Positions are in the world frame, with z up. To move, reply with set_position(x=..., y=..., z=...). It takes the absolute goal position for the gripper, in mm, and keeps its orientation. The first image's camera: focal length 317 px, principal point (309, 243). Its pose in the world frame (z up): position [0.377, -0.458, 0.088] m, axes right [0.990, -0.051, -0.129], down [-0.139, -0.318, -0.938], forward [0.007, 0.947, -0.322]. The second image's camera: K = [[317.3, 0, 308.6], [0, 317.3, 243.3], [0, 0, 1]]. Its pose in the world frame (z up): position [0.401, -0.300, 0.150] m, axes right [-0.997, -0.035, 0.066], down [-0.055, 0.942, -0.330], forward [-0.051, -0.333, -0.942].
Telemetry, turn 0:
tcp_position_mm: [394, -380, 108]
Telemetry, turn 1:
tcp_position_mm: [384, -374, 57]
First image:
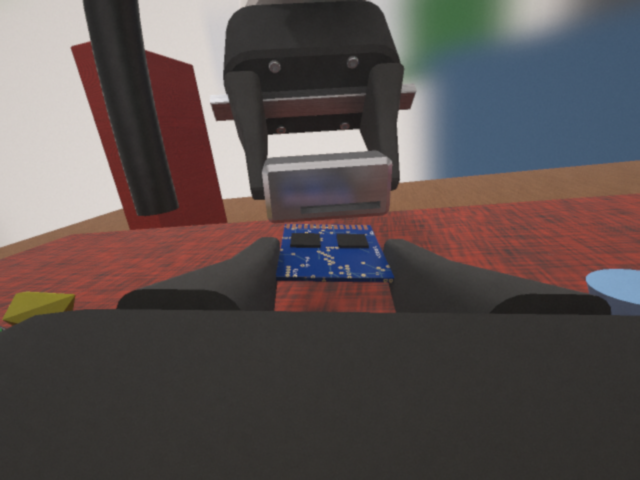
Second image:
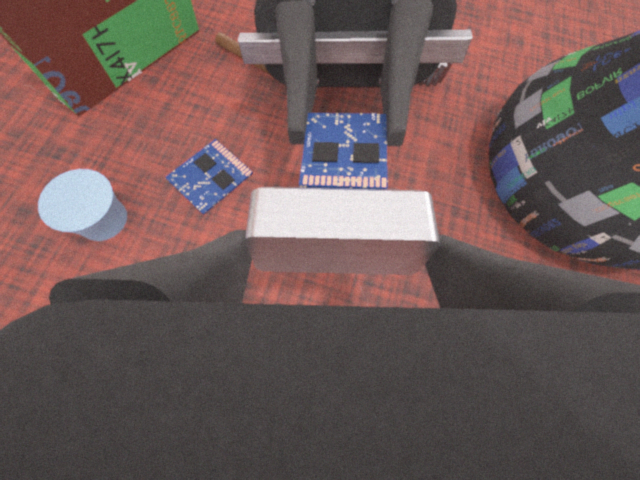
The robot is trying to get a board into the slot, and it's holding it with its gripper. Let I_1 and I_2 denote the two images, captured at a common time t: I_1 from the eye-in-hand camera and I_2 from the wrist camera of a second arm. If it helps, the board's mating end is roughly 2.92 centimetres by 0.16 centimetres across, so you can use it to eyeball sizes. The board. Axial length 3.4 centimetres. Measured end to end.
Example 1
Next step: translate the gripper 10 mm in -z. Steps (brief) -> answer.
Now at [384, -374, 57]
Move by [0, 0, -10]
x: 384 + 0 = 384
y: -374 + 0 = -374
z: 57 - 10 = 47
Answer: set_position(x=384, y=-374, z=47)
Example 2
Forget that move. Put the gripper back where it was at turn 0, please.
set_position(x=394, y=-380, z=108)
